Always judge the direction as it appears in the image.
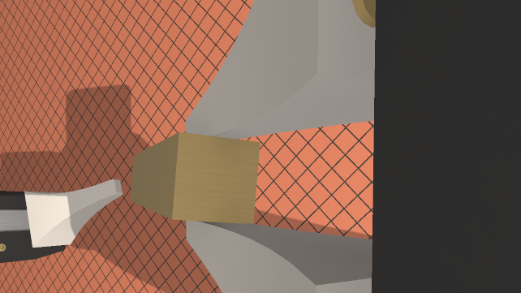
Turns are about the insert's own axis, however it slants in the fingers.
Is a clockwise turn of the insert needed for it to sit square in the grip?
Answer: No
